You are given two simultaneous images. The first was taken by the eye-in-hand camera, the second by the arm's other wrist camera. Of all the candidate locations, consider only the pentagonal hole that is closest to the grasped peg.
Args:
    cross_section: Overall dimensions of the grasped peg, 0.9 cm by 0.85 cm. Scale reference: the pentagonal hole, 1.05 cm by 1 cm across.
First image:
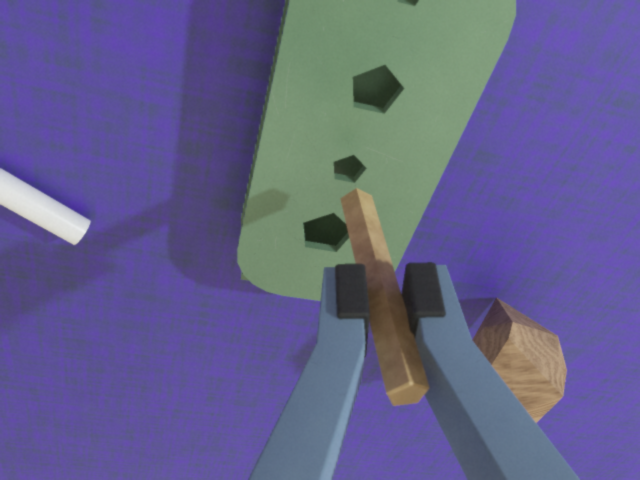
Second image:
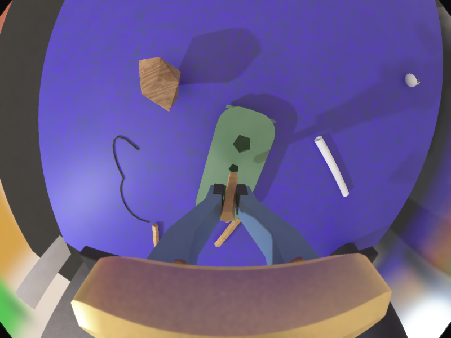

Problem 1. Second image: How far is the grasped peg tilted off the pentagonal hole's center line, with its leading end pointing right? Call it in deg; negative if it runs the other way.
5
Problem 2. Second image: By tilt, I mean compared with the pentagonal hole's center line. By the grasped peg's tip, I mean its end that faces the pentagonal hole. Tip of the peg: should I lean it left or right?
Left.
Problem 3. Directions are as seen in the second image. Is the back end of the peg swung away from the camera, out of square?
No
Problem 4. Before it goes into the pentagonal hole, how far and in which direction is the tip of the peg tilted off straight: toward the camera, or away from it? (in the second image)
2° away from the camera
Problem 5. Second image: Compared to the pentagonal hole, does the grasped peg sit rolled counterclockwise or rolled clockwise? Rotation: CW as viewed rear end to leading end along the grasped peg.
Counterclockwise
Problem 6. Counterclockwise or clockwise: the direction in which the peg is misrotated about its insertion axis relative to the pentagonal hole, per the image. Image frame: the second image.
counterclockwise
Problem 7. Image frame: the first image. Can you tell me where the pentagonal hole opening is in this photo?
[348, 169]
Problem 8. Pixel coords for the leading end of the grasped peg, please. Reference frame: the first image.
[355, 200]
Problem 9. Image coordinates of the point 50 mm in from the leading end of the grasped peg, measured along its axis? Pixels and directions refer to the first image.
[394, 345]
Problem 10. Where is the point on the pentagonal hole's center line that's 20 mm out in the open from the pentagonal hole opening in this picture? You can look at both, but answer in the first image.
[353, 211]
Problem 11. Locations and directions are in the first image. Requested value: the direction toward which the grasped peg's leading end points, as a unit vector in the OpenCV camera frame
[-0.12, -0.69, 0.71]
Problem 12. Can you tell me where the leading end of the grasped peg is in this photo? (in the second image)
[233, 175]
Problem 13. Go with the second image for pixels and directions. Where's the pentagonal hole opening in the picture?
[233, 168]
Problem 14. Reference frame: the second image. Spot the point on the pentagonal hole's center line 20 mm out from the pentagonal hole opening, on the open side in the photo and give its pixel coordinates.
[234, 177]
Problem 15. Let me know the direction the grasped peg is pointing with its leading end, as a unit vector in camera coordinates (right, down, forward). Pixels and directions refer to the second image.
[0.10, -0.36, 0.93]
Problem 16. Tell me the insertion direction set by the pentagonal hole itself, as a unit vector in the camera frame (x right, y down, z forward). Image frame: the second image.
[0.01, -0.39, 0.92]
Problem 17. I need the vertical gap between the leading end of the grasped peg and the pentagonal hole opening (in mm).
15.4 mm
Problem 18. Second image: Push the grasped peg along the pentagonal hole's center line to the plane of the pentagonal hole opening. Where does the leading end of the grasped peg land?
[233, 169]
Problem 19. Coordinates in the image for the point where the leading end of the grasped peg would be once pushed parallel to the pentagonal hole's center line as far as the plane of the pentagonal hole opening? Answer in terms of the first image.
[351, 168]
